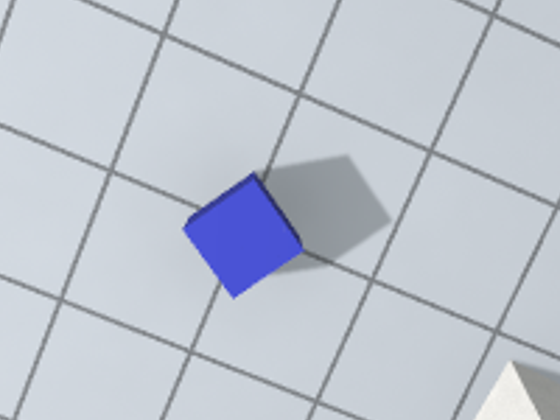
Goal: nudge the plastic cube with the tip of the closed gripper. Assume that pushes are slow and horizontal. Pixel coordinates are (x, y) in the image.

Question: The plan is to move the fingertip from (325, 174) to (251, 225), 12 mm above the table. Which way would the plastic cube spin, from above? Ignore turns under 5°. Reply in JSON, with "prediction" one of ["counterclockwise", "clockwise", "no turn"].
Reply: {"prediction": "no turn"}
